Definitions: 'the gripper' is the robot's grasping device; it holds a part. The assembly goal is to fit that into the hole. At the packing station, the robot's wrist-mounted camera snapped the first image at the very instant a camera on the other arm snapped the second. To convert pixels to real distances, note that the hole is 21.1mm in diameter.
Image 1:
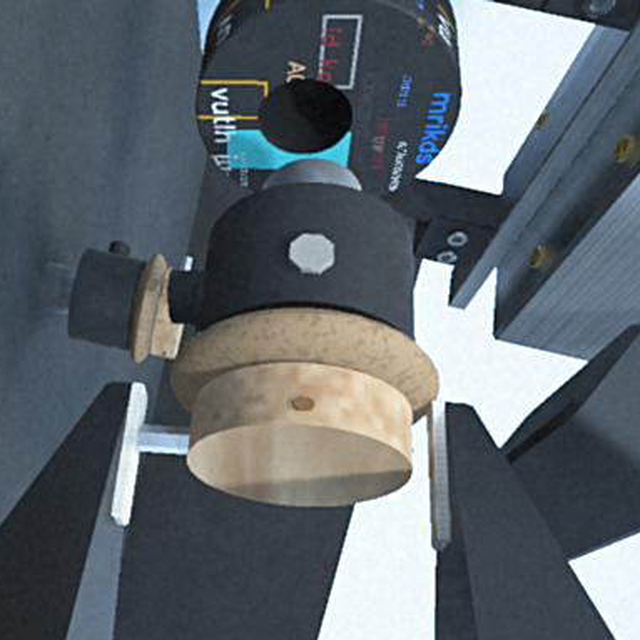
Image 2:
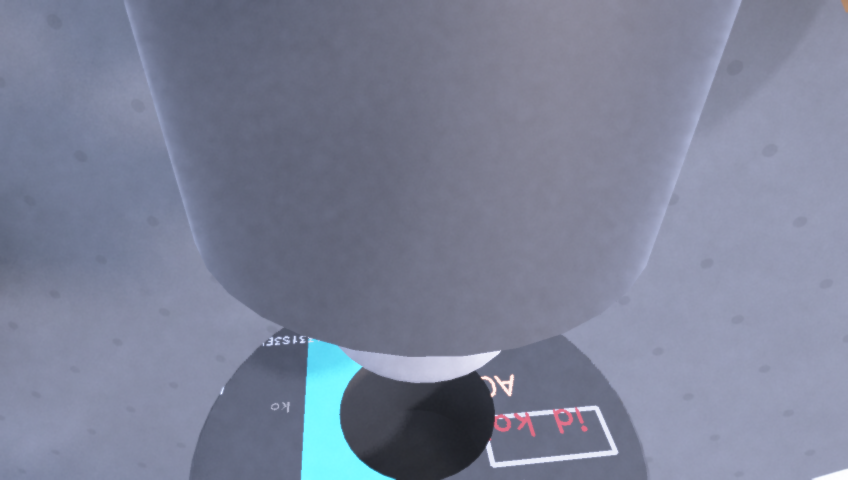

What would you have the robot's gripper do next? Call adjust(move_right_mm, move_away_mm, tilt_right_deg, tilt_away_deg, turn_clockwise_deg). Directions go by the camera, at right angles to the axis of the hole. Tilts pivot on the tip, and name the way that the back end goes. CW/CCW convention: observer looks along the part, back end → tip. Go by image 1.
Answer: adjust(-2.2, -0.4, 0, 0, 0)
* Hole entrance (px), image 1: (304, 118)
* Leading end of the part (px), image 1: (311, 193)
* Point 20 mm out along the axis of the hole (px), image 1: (300, 187)
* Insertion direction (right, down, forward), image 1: [0.10, -0.89, 0.44]
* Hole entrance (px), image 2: (417, 407)
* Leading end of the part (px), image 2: (420, 308)
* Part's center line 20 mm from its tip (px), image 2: (425, 144)
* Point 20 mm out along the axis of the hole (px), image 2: (421, 302)
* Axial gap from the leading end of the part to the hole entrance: 21 mm
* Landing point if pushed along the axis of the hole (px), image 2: (416, 421)
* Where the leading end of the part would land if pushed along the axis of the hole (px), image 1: (314, 120)

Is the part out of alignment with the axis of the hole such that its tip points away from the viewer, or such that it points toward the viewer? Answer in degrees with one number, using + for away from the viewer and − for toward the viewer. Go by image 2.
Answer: 0

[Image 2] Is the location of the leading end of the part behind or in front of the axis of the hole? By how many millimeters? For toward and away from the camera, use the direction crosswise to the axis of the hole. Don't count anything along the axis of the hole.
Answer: 2 mm in front

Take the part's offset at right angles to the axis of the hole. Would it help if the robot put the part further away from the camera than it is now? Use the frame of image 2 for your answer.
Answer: Yes
